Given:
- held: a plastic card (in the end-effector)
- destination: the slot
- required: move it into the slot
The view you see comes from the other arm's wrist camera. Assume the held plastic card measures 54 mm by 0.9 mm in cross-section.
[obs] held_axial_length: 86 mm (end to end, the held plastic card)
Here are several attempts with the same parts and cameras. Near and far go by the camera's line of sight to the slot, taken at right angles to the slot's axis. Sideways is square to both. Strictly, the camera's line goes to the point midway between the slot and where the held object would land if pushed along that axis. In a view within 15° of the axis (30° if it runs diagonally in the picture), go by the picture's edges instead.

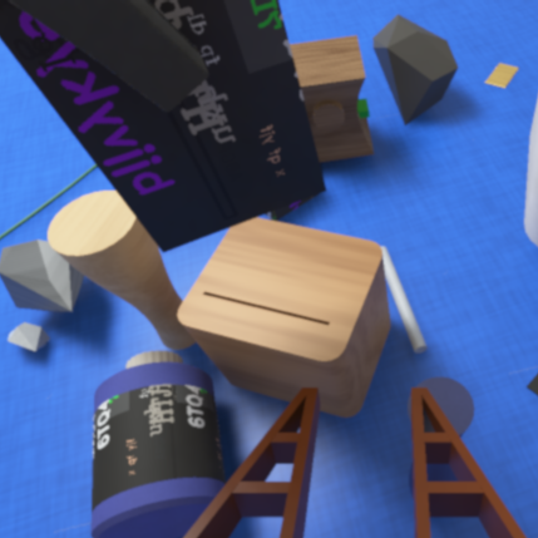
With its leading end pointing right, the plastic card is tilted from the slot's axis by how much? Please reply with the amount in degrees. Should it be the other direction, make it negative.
+1
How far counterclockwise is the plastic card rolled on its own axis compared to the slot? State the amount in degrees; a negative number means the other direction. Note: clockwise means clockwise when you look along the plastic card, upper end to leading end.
+42
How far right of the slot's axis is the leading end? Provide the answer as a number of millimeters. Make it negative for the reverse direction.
+7.4
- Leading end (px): [247, 220]
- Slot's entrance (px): [264, 307]
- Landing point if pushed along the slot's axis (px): [282, 300]

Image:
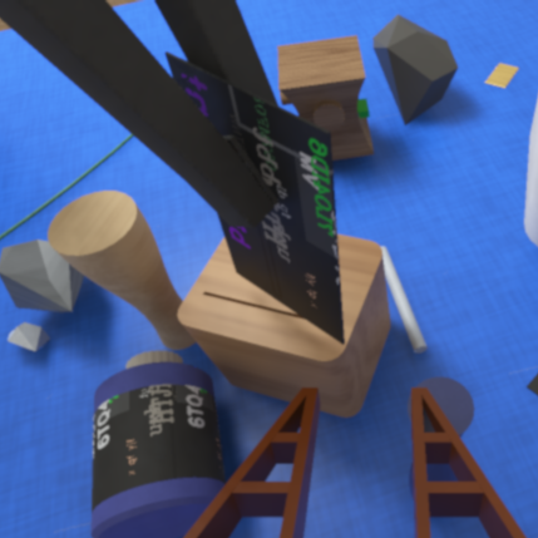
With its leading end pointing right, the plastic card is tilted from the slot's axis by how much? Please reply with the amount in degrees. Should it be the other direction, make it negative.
-7
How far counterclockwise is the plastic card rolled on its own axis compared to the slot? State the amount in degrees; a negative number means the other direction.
-19
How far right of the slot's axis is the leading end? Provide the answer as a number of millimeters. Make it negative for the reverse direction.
+8.1
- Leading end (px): [288, 306]
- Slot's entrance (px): [264, 307]
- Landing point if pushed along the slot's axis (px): [292, 316]

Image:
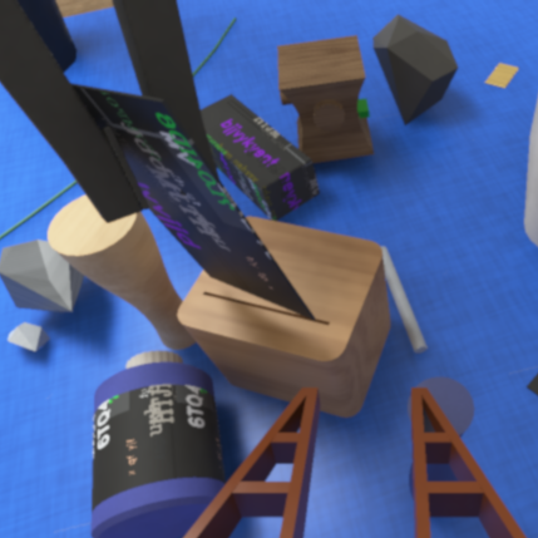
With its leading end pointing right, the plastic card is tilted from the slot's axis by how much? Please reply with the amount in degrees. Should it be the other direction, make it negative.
+9
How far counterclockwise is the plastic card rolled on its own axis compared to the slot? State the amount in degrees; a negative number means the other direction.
-13
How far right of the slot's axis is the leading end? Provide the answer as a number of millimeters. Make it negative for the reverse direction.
+0.2
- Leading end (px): [259, 296]
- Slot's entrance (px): [264, 307]
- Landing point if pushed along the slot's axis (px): [267, 312]

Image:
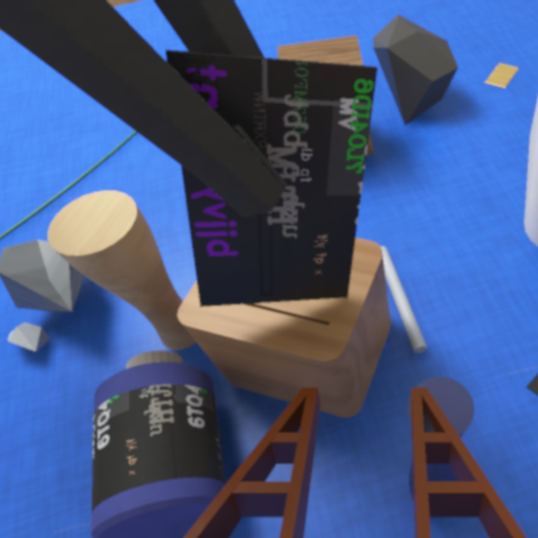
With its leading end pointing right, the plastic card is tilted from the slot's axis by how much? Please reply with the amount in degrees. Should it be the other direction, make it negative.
-18
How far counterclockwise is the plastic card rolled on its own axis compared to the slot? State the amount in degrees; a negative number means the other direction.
+32
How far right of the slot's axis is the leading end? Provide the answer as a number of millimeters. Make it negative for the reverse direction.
+5.2
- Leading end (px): [277, 301]
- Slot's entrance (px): [264, 307]
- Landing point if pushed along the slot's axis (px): [281, 312]

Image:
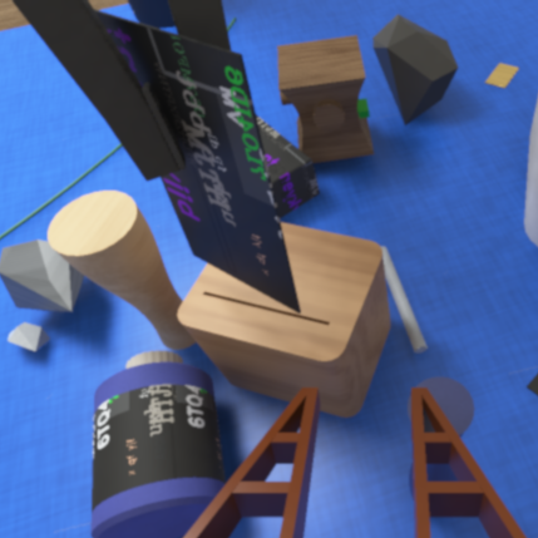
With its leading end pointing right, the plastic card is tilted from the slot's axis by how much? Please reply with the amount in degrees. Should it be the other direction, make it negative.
-7
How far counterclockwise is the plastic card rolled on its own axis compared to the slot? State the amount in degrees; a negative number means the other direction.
-16
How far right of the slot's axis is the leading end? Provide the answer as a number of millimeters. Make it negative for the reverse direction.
-2.3
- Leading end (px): [244, 282]
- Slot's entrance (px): [264, 307]
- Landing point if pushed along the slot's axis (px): [256, 305]
